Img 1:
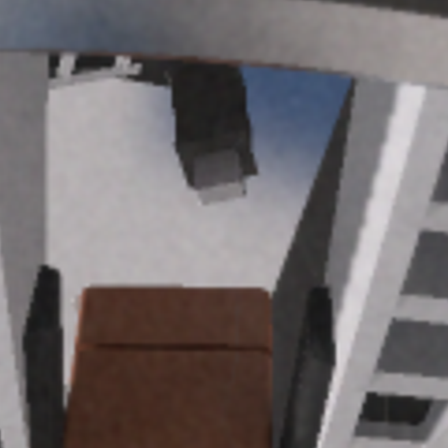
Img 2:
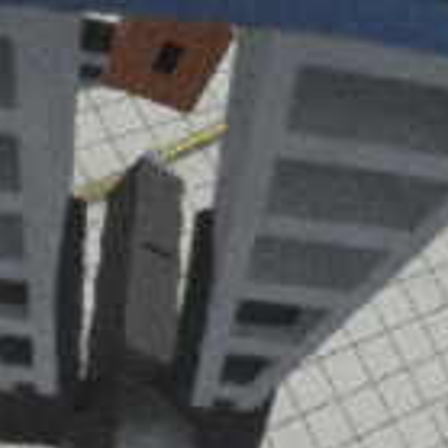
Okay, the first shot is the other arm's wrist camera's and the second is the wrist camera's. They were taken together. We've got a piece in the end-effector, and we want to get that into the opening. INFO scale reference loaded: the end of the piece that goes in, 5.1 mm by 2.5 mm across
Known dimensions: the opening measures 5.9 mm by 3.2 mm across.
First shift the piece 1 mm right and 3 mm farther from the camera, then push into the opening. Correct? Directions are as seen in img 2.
No. That move goes the wrong way. Swing the piece's back end 5° farther from the camera, pivoting on its leading end. Twist it 13° counterclockwise, as seen from its back end. Shift the piece 1 mm right and 3 mm closer to the camera. Then slide it straight in.
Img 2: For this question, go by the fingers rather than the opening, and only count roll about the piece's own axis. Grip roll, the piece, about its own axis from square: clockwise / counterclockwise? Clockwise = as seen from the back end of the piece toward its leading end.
Clockwise
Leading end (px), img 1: (220,193)
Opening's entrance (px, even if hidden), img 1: (178,338)
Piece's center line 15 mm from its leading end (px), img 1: (212,111)
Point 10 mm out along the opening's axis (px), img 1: (182,263)
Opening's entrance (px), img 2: (167,58)
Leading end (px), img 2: (147,163)
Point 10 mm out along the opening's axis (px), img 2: (162,96)
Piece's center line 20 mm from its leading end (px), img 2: (138,260)
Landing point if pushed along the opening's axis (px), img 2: (159,76)
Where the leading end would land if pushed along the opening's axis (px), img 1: (215,339)
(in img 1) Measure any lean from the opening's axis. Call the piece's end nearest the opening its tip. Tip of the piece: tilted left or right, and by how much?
Right by 5°
